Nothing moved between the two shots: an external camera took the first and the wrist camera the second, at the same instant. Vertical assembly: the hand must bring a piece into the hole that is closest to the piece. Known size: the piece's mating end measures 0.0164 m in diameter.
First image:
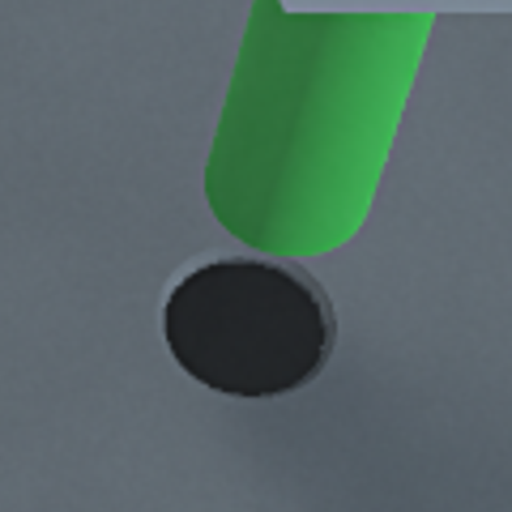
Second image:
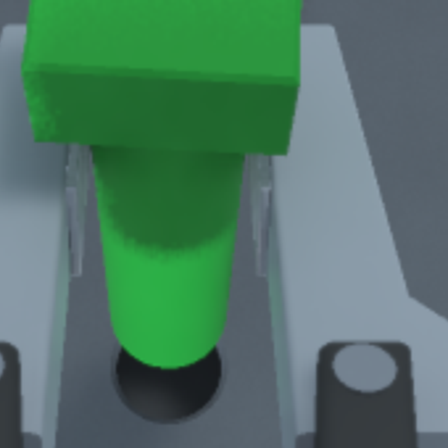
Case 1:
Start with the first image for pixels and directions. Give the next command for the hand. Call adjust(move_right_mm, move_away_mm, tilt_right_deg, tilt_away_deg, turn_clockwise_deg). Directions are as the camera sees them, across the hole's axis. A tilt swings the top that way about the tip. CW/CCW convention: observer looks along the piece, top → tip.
adjust(0.1, 0.1, 0, 0, 0)
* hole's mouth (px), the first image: (246, 321)
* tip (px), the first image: (287, 185)
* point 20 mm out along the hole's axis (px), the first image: (279, 215)
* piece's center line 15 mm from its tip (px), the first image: (314, 99)
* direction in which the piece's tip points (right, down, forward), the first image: [-0.02, 0.41, 0.91]
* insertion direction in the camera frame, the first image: [-0.02, 0.41, 0.91]
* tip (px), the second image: (168, 310)
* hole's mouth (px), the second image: (169, 365)
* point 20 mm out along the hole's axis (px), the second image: (169, 323)
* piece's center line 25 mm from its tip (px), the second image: (168, 243)
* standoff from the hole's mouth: 25.5 mm
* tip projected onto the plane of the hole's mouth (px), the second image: (168, 364)
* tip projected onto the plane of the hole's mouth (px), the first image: (245, 322)
